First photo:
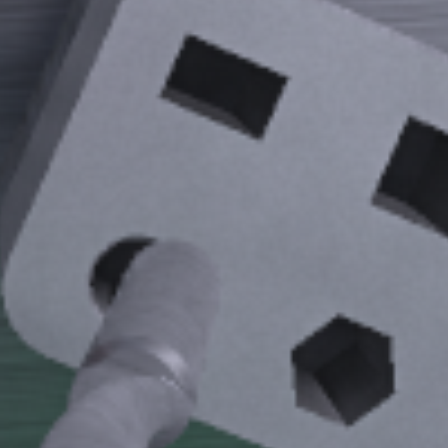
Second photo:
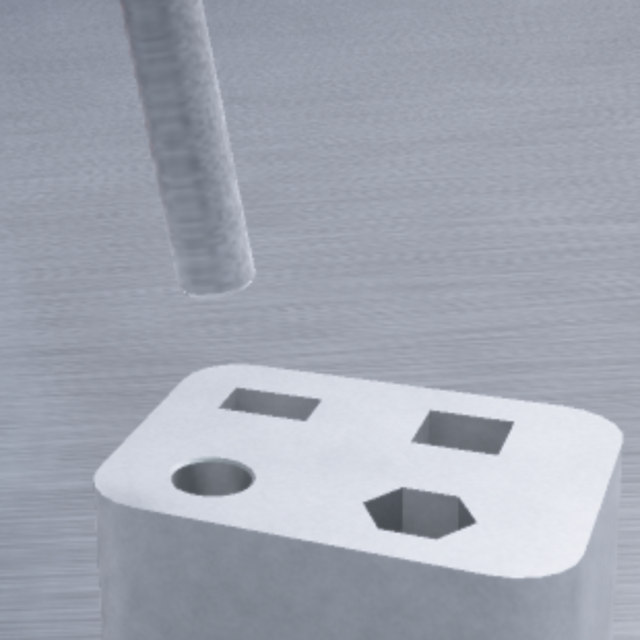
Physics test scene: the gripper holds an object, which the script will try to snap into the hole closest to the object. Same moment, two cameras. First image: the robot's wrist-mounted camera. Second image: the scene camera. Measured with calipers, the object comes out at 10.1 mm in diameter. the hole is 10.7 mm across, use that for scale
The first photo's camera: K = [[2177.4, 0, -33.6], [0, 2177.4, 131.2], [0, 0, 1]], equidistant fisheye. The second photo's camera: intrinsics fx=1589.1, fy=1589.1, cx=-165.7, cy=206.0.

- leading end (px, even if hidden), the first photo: (173, 285)
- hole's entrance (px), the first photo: (136, 284)
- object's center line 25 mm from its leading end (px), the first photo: (156, 334)
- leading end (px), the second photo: (218, 287)
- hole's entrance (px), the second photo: (211, 476)
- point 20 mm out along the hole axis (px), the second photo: (207, 338)
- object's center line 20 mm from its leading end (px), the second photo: (189, 144)
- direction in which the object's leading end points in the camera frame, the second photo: [0.25, 0.94, 0.25]
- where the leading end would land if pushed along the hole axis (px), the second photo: (222, 460)
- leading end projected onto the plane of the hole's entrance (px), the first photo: (153, 244)

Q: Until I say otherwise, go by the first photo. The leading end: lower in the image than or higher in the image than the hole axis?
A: higher

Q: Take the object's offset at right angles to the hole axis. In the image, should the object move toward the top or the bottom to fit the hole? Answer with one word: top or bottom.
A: bottom

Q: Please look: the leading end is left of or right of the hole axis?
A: right

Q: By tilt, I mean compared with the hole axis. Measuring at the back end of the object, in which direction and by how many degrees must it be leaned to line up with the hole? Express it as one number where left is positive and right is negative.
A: -9°

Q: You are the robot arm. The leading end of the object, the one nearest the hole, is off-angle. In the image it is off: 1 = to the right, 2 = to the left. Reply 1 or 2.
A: 1

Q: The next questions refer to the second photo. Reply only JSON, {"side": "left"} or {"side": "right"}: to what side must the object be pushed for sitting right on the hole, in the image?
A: {"side": "left"}

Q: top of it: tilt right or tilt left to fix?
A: right
